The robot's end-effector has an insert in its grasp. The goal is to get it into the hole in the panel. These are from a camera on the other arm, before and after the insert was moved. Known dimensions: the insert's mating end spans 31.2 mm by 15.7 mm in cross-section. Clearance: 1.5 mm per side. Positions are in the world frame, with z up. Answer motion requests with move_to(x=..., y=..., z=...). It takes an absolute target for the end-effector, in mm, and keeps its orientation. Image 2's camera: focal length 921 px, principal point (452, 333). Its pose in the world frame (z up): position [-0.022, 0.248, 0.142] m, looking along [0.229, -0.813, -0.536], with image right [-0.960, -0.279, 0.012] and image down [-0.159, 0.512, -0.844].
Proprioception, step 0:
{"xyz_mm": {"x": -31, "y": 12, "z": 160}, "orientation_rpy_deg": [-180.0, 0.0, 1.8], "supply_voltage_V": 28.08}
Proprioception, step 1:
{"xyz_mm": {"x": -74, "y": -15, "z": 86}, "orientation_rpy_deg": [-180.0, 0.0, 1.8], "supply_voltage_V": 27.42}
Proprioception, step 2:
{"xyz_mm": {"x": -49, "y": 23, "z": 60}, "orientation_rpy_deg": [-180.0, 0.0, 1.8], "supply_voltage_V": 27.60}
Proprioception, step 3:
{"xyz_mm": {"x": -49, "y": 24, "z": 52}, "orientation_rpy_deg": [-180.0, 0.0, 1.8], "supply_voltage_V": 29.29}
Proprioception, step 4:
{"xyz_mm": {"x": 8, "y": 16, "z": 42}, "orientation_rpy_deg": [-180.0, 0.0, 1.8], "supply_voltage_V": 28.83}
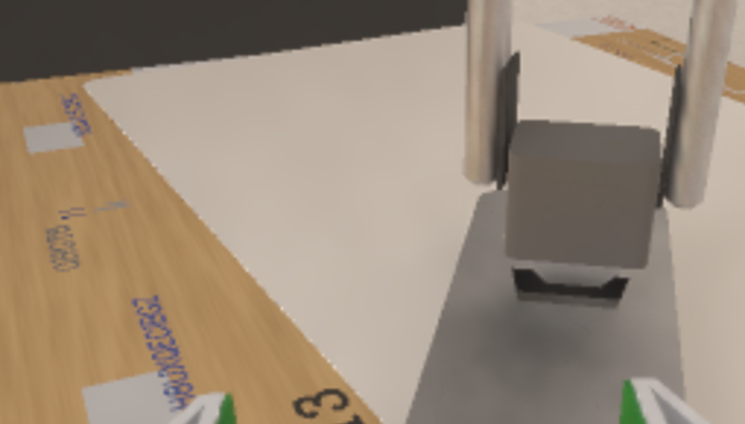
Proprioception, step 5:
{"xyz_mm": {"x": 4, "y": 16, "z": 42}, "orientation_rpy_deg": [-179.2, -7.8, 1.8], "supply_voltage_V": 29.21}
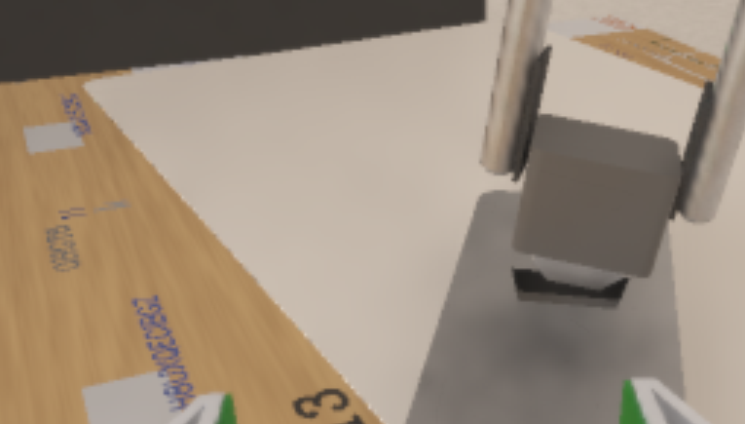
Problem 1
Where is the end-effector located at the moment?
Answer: {"x": 4, "y": 16, "z": 42}
